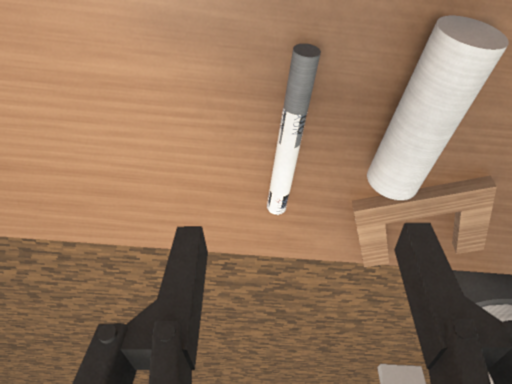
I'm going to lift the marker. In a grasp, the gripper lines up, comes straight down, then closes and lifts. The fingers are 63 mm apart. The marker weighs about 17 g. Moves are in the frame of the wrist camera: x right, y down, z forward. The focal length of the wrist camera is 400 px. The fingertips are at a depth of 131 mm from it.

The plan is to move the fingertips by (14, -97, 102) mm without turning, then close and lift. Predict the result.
It's held firmly, and lifts cleanly.
